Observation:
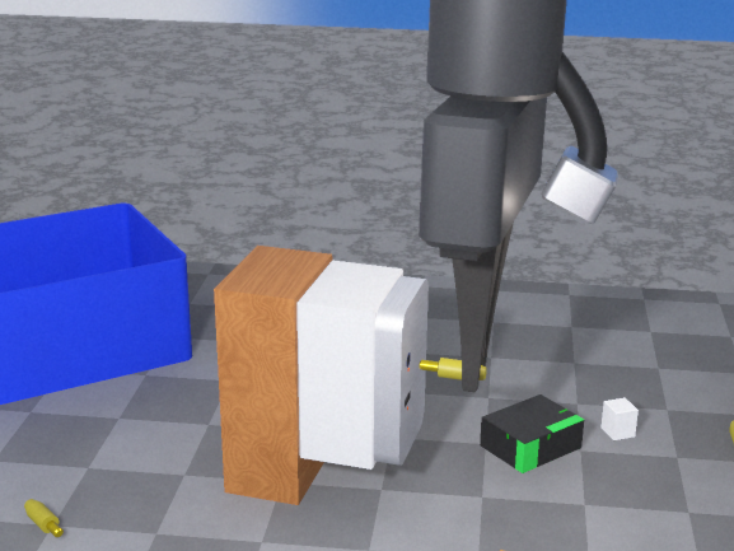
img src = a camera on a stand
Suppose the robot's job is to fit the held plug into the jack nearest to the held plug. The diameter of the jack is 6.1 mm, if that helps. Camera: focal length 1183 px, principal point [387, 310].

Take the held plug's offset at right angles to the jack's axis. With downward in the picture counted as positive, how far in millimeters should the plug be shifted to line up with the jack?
-2 mm

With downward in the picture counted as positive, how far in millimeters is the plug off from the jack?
+2 mm
